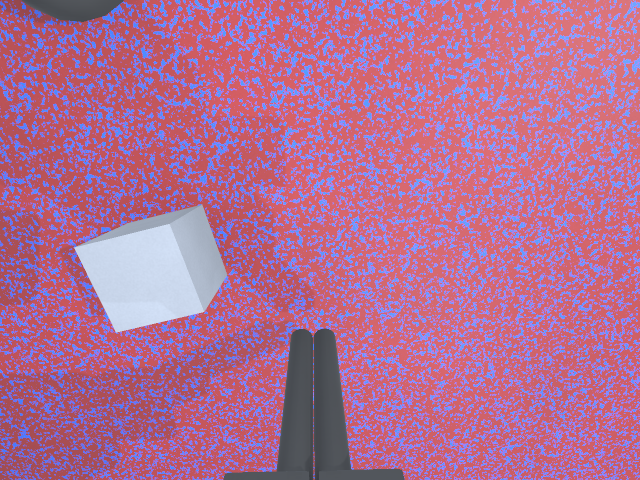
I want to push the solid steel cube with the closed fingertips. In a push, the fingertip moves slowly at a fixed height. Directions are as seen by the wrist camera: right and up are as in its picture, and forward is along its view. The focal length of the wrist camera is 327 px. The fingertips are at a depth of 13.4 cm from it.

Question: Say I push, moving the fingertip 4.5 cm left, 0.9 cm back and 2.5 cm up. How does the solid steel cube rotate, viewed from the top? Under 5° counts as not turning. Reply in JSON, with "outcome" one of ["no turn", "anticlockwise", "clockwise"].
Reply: {"outcome": "no turn"}
